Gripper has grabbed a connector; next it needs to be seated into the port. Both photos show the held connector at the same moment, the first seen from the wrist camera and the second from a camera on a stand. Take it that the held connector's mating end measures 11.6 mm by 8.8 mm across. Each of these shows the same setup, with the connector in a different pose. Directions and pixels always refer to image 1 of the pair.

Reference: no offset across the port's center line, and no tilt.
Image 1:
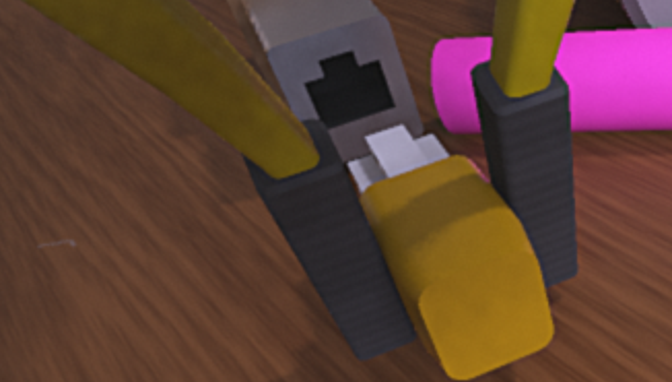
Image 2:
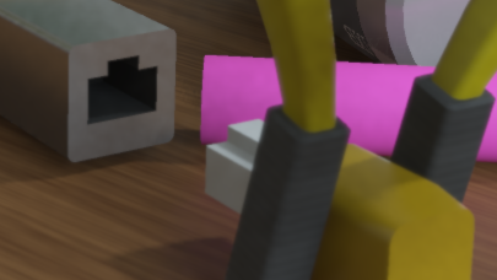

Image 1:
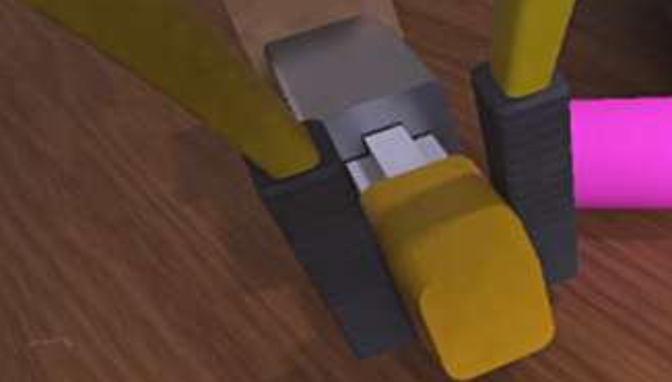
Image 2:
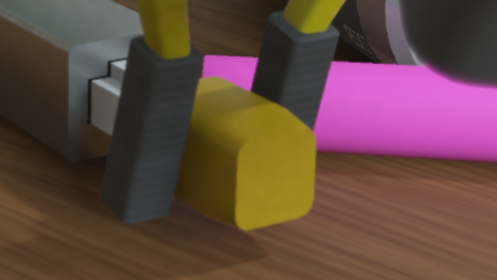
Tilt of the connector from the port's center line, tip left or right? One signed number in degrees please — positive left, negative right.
0
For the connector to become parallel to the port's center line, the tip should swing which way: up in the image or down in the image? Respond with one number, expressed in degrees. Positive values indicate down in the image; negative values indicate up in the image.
0
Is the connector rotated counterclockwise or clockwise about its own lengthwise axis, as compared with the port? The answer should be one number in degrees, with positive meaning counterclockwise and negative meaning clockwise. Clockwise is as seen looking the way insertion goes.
0
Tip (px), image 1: [398, 172]
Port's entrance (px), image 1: [397, 172]
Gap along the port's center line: 0.4 mm

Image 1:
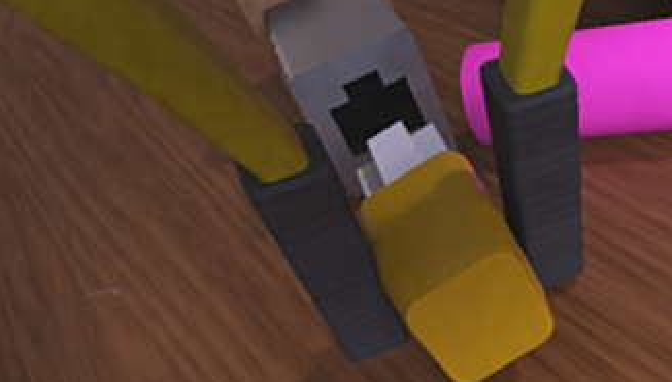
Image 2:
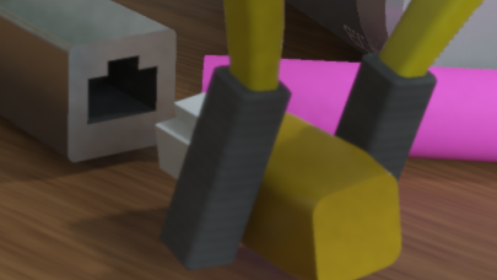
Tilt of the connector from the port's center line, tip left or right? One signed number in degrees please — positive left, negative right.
-2
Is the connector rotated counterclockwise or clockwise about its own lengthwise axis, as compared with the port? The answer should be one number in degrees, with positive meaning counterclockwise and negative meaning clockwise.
8
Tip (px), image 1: [408, 168]
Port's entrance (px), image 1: [379, 117]
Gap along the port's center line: 17.6 mm

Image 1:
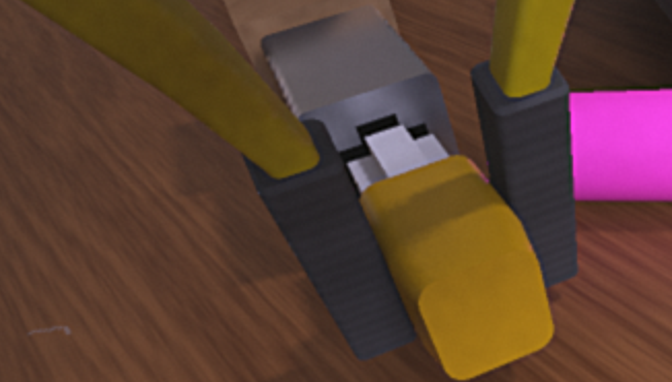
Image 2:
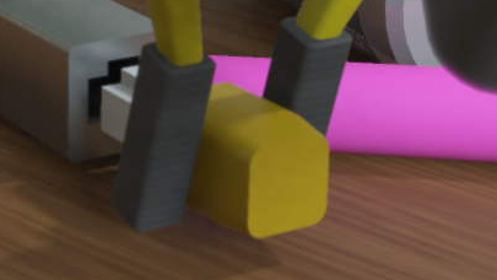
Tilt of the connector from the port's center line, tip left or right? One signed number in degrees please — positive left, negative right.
0
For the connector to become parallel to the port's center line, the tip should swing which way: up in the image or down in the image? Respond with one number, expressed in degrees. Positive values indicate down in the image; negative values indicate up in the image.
0
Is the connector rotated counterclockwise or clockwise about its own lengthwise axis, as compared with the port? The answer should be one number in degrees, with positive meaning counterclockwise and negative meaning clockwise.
0
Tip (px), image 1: [399, 172]
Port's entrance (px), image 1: [392, 163]
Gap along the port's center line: 2.8 mm

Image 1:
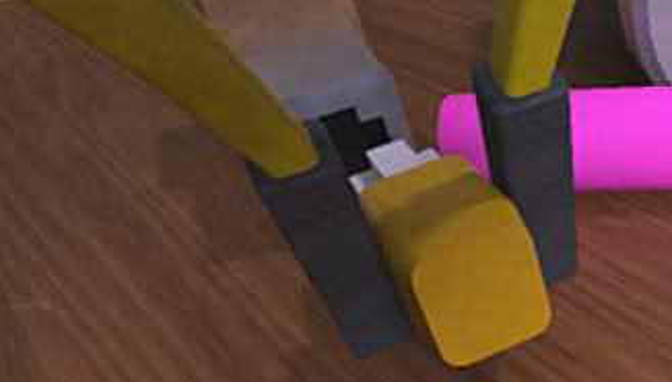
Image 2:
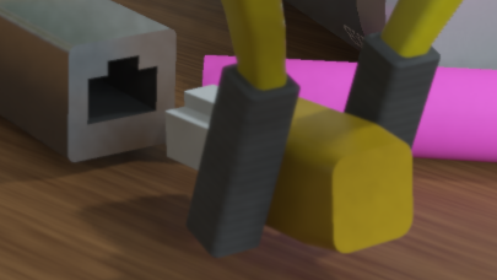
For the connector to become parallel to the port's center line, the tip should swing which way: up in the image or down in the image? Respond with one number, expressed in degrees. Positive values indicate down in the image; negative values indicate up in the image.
-4
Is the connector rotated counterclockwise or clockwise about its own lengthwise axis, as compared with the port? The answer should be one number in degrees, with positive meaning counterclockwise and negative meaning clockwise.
2
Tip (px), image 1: [400, 187]
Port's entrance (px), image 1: [352, 153]
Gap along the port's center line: 14.6 mm

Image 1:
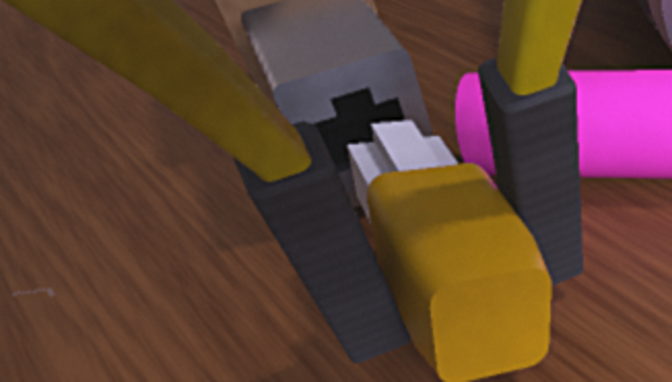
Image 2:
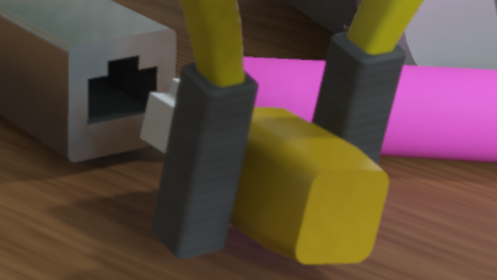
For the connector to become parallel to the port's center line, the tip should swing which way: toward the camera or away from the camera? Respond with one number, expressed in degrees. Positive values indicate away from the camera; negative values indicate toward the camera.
2
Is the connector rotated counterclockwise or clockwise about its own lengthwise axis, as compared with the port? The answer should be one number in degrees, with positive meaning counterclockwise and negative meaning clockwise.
-12
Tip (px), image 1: [397, 165]
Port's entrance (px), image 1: [366, 136]
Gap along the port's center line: 12.0 mm
